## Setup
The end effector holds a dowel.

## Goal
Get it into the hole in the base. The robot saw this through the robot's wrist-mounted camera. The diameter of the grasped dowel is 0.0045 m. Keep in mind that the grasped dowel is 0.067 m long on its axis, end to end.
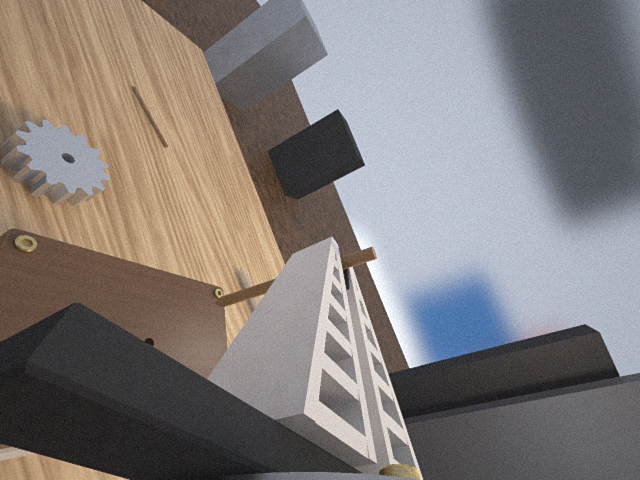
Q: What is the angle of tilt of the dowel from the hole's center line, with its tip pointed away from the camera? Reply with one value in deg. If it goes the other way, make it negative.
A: 1
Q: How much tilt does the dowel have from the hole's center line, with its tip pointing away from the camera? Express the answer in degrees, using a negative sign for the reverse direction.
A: 1
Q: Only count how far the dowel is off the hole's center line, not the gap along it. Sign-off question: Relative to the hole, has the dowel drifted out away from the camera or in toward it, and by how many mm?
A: Out away from the camera, 1.8 mm
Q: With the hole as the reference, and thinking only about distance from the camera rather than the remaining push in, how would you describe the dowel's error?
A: Further from the camera than the target
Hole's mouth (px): (149, 343)
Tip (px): (217, 303)
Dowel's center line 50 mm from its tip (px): (328, 267)
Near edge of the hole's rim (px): (144, 345)
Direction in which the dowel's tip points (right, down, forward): [-0.88, 0.31, 0.35]
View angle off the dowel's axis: 48 degrees
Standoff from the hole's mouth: 40.7 mm
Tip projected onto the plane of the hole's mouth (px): (149, 332)
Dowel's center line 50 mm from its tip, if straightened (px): (325, 258)
